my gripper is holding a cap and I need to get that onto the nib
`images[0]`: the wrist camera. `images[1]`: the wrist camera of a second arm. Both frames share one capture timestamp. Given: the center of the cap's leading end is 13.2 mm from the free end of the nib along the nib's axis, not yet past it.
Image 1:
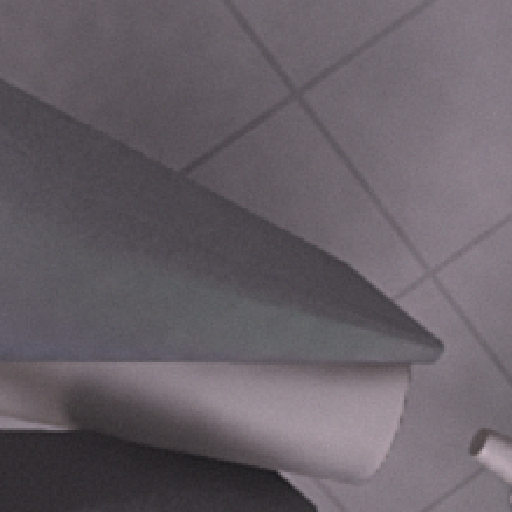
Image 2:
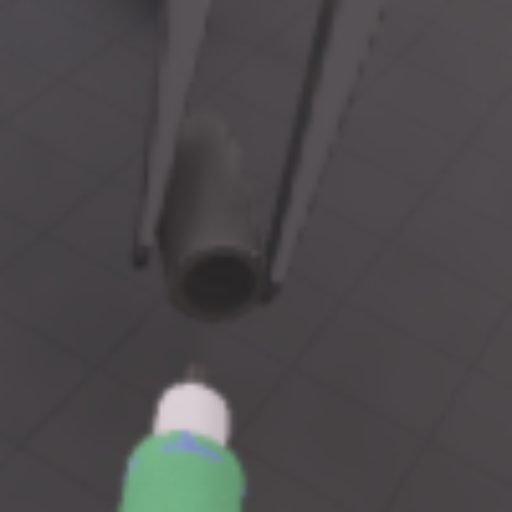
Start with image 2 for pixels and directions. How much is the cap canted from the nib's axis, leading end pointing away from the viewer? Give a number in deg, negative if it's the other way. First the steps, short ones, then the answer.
Leading end at [219, 284]
30 mm back along its center line: [189, 154]
If it were straight, that would be at [232, 171]
The difference has a component of 14.3 px toward the viewer
At about 5.54 px/mm, that's 14.3 / 5.54 = 2.6 mm
Its tail end leans asin(2.6 / 30) = 5° that way, so its leading end points away from the viewer
Answer: 5

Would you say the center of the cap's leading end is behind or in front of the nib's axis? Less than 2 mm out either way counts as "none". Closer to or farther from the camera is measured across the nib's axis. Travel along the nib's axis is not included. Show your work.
Image 2: leading end at [219, 284], nib at [198, 374]
Image 1: leading end at [375, 403], nib at [478, 441]
Let g be the gap along the axis, d the offset away from image 2's camera, and s the offset to the right in image 2
s ≈ 1.4 mm
In image 2 it looks 12.5 mm out along the axis: 0.62 g - 0.79 d = 12.5
In image 1 it looks 9.3 mm out along the axis: 0.89 g + 0.4 d - 0.19 s = 9.3
Solving: g = 13.2 mm, d = -5.5 mm
Answer: In front

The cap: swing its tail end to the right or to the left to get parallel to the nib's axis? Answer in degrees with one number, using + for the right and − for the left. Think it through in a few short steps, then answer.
Leading end at [219, 284]
30 mm back along its center line: [189, 154]
If it were straight, that would be at [232, 171]
The difference has a component of 44.6 px to the left
At about 6.52 px/mm, that's 44.6 / 6.52 = 6.8 mm
Its tail end leans asin(6.8 / 30) = 13° that way, so its leading end points to the right
Answer: 13

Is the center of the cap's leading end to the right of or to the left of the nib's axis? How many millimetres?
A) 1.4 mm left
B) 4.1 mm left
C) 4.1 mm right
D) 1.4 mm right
D
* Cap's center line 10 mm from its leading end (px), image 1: [262, 377]
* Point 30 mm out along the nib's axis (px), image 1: [192, 289]
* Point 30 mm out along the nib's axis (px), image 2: [214, 248]
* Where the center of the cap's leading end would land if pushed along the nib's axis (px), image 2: [212, 342]
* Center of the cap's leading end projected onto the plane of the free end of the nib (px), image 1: [496, 466]
